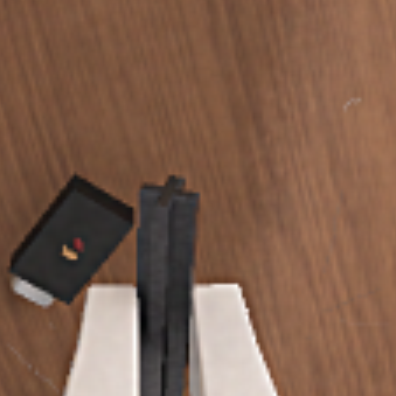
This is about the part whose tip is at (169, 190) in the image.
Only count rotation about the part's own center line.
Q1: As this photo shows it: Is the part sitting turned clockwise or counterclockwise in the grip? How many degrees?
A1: 18.9 deg clockwise
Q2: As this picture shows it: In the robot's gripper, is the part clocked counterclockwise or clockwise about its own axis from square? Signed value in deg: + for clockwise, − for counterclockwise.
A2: 18.9
